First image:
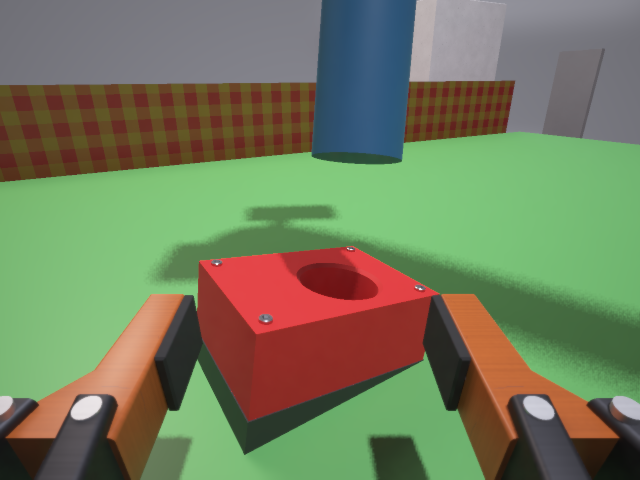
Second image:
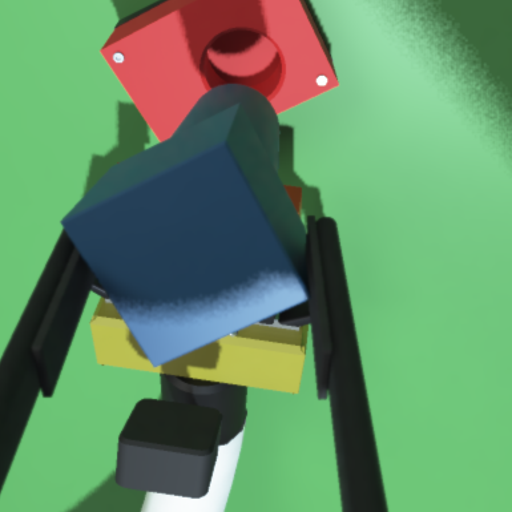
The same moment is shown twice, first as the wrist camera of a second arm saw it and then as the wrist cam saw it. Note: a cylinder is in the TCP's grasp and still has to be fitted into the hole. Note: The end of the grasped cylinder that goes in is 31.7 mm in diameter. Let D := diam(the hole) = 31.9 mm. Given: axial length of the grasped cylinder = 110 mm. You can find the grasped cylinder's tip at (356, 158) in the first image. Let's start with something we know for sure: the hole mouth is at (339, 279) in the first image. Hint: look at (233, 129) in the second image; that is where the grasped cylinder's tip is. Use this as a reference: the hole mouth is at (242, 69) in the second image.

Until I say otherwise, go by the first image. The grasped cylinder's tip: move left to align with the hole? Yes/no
No
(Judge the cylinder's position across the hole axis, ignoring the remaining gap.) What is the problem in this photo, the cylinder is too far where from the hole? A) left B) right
A
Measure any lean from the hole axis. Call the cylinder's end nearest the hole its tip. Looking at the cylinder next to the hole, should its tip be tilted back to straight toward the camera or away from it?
Its tip should be tilted back away from the camera.
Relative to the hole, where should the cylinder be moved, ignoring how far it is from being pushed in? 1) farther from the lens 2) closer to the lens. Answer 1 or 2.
1
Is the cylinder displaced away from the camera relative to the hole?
No
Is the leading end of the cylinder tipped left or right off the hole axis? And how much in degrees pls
Right, 4.5°
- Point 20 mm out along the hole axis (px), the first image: (347, 232)
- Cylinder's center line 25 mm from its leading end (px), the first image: (361, 85)
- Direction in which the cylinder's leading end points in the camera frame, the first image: [-0.07, 0.99, 0.09]
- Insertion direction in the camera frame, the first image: [-0.12, 0.95, 0.30]
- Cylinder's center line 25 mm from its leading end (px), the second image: (227, 147)
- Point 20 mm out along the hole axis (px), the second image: (241, 88)
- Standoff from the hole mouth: 48.3 mm
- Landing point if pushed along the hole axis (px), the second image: (238, 79)
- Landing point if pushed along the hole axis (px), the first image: (336, 283)
